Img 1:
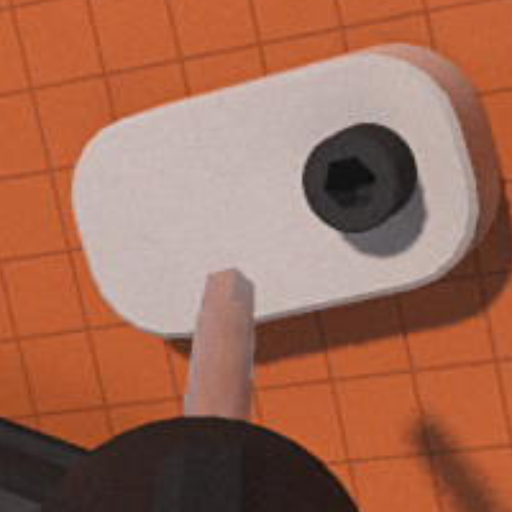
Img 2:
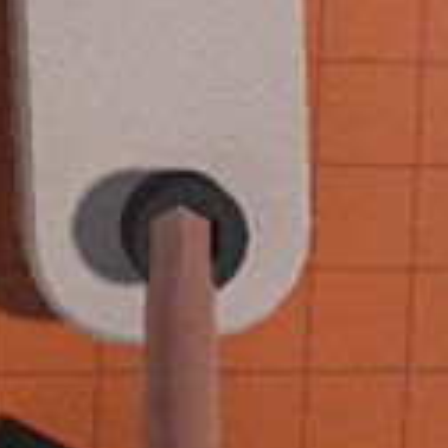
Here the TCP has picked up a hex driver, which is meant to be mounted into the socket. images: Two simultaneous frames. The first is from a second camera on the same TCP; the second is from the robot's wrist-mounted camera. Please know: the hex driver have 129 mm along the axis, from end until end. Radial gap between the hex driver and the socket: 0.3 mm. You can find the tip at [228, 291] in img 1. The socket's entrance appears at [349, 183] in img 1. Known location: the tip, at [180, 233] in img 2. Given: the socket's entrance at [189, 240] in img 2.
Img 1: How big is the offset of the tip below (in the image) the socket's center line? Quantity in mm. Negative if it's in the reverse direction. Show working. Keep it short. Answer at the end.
Tip at [228, 291], socket at [349, 183]
Gap along the axis ≈ 26.3 mm
Pushed straight in, it lands at [315, 234]
Its miss has a component of 53.1 px down in the image
Scale that way ≈ 8.78 px/mm
Offset = 53.1 / 8.78 = 6.0 mm
Final answer: 6.0

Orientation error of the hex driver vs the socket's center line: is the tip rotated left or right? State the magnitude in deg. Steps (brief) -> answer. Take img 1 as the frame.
Tip at [228, 291]
30 mm back along its center line: [217, 408]
If it were straight, that would be at [93, 381]
The difference has a component of 115.2 px right
At about 11.31 px/mm, that's 115.2 / 11.31 = 10.2 mm
Its back end leans asin(10.2 / 30) = 20° that way, so its tip points left
Final answer: 20° left

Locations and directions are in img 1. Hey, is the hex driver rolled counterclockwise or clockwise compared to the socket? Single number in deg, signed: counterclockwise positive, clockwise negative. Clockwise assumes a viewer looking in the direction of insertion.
-1

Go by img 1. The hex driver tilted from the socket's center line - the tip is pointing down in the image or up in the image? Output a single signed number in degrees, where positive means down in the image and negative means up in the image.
-3
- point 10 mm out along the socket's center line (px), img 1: [320, 201]
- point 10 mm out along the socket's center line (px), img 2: [206, 259]
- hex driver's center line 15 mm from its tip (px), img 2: [180, 326]
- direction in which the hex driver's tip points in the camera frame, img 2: [-0.06, -0.38, 0.92]
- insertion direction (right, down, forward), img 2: [-0.21, -0.07, 0.97]
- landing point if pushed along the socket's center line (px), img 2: [138, 184]
